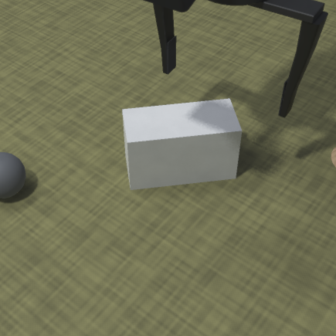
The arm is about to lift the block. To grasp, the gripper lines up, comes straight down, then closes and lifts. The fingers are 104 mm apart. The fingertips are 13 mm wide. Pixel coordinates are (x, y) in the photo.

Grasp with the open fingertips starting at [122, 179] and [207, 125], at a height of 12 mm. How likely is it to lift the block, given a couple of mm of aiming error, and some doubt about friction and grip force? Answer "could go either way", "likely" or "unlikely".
could go either way
